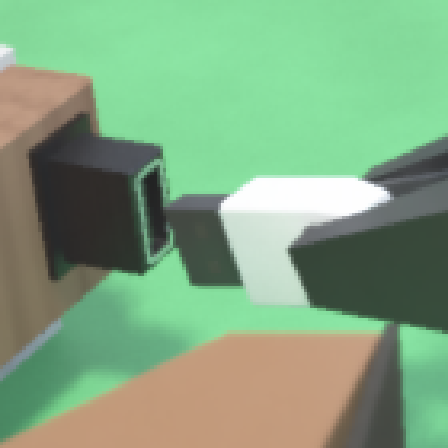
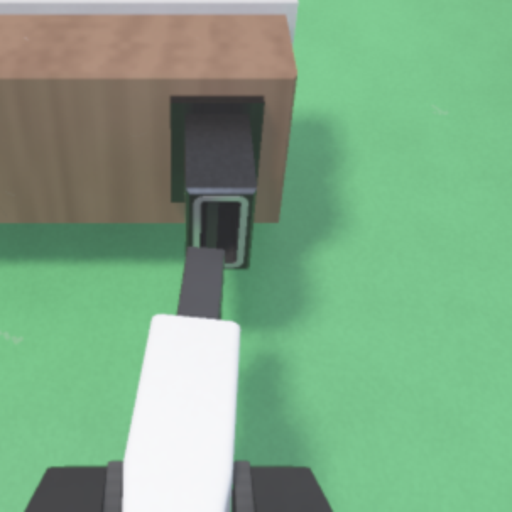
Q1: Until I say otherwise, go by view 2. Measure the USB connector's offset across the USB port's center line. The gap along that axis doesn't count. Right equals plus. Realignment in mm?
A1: 2.1 mm
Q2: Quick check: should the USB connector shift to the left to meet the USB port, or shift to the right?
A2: It should shift to the right.
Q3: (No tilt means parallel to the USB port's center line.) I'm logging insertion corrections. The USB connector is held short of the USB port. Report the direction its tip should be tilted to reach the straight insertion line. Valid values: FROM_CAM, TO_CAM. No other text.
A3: TO_CAM
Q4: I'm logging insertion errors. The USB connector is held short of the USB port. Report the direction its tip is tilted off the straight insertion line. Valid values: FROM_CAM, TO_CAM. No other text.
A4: FROM_CAM
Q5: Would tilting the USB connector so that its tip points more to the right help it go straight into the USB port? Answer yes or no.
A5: no
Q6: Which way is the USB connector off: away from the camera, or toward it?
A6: away
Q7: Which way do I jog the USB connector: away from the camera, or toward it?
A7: toward
